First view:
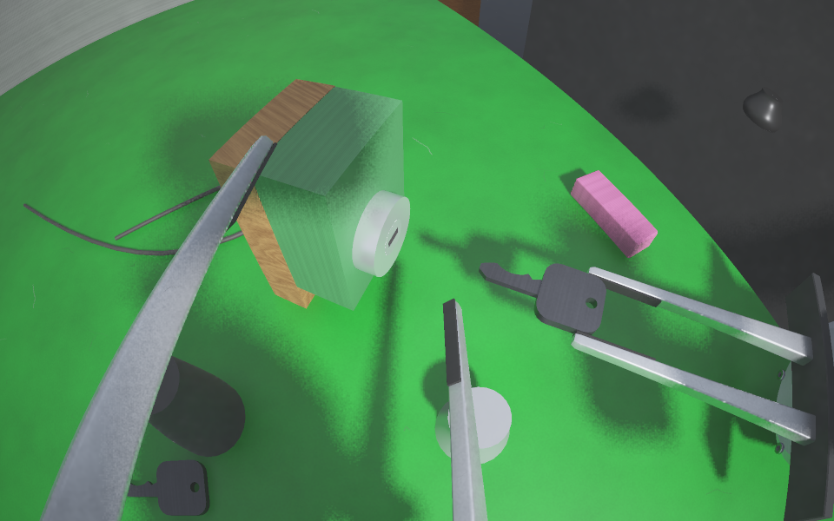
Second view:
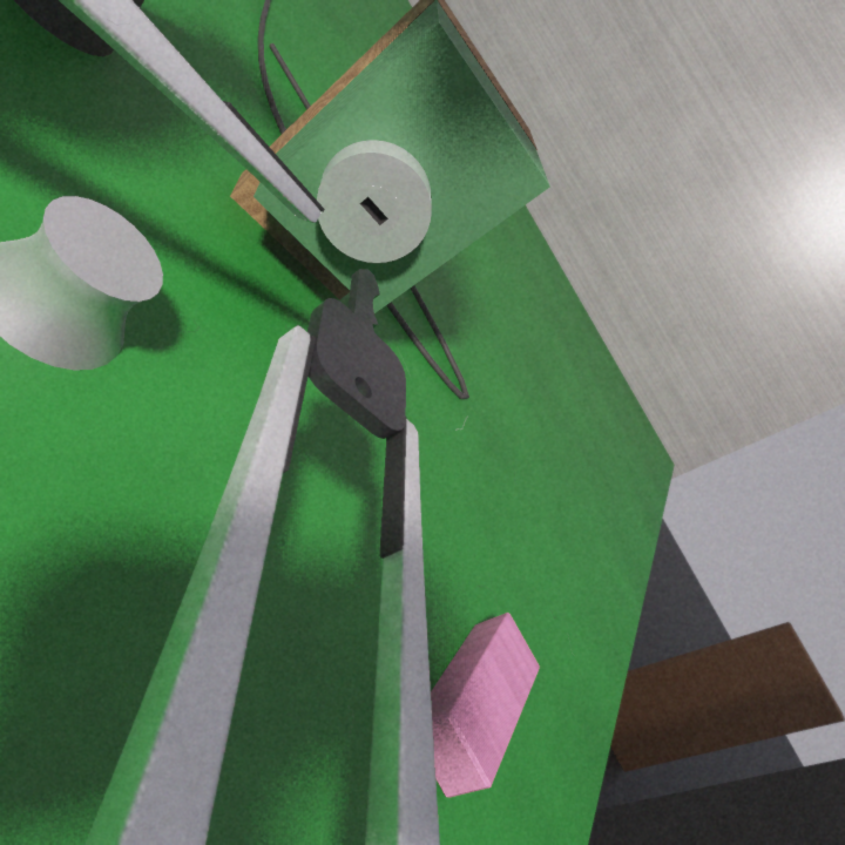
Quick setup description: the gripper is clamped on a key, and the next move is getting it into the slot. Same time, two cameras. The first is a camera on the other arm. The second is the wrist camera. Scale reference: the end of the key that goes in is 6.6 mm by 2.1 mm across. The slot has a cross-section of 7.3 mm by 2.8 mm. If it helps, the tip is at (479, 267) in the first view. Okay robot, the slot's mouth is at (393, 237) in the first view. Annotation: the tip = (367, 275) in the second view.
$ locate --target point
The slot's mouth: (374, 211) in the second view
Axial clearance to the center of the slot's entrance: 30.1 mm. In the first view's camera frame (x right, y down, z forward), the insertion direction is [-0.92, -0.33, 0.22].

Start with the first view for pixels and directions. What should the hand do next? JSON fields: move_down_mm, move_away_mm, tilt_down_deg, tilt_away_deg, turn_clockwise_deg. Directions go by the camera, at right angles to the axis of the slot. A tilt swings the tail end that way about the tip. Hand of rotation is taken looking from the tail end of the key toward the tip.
{"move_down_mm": 0.1, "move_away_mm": 0.1, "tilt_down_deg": 0, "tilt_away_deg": 0, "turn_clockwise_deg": 0}
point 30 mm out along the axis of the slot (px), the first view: (479, 267)
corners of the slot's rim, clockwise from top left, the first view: (397, 226), (397, 232), (388, 248), (388, 242)
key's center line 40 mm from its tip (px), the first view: (597, 308)
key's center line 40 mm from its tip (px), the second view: (355, 403)
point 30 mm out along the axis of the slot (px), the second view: (367, 275)
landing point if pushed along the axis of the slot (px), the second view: (374, 211)
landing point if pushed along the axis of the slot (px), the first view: (393, 237)
